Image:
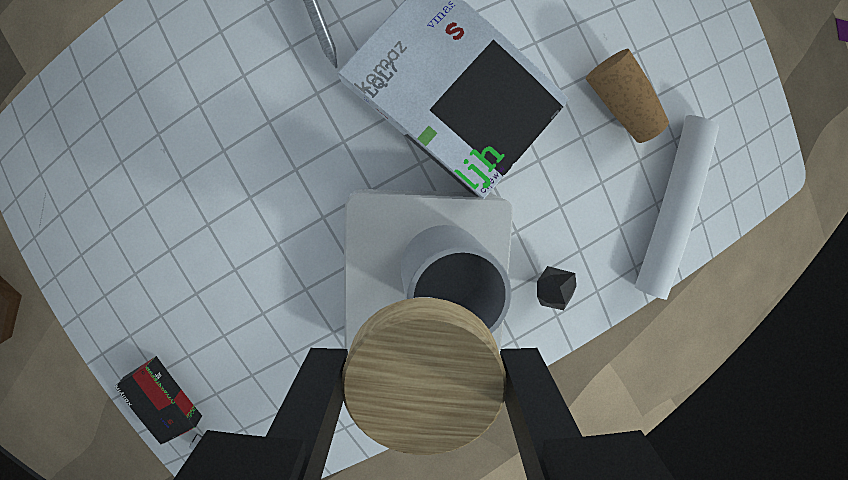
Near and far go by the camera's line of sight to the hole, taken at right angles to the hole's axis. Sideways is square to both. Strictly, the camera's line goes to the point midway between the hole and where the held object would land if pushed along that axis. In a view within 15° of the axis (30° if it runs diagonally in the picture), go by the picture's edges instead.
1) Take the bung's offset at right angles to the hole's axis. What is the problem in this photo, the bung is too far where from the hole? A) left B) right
A
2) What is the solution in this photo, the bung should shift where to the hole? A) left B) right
B
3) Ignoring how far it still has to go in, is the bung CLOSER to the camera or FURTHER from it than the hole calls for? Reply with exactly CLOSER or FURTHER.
FURTHER
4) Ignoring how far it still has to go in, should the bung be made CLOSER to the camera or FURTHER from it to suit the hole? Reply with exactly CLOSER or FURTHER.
CLOSER
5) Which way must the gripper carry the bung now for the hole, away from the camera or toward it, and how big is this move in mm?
Toward the camera, 6.6 mm.
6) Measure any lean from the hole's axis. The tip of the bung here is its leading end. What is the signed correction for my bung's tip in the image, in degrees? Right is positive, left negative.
-6°
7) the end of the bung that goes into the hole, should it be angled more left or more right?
left
